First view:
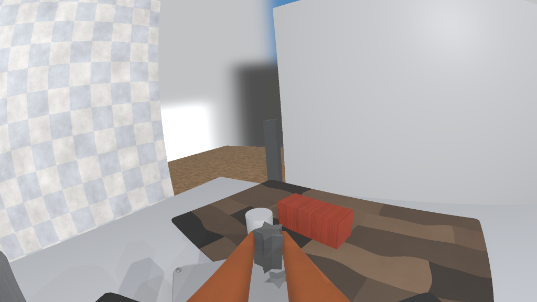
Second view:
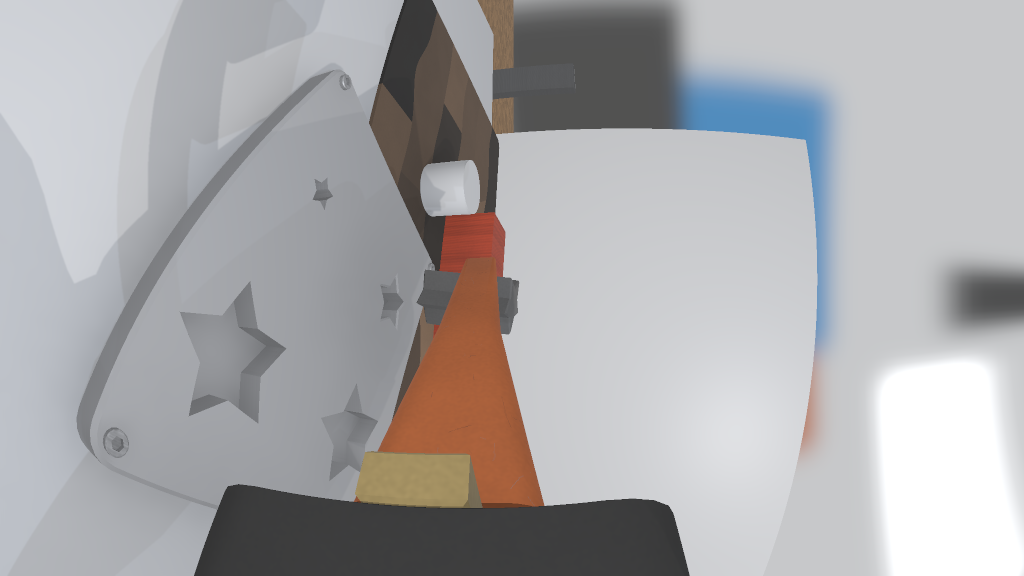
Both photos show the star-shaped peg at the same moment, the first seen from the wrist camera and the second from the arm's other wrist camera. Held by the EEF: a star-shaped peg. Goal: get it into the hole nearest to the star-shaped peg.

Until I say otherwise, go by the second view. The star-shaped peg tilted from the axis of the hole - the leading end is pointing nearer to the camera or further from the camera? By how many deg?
1° further
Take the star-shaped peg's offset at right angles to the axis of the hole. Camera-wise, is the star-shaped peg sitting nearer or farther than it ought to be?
nearer
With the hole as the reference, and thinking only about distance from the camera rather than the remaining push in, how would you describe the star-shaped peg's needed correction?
Further from the camera
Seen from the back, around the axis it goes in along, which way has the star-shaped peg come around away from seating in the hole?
Clockwise
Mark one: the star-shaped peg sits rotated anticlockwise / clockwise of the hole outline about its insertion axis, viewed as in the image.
clockwise
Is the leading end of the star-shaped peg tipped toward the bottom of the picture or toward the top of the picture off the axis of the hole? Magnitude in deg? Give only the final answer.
6° up
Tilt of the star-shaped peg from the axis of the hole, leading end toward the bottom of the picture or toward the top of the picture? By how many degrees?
6° up
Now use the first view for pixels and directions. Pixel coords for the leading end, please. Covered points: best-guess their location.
(269, 263)
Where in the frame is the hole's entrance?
(277, 277)
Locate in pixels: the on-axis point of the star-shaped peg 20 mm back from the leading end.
(269, 243)
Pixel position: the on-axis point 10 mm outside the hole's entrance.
(277, 268)
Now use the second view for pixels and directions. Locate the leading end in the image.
(428, 294)
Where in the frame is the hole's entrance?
(392, 302)
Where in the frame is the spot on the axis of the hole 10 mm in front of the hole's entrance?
(415, 302)
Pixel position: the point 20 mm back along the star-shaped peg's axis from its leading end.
(481, 300)
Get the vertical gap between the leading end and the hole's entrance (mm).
17.5
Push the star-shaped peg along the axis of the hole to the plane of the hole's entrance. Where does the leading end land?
(386, 294)
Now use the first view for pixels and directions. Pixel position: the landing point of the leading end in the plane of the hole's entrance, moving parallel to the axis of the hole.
(270, 280)
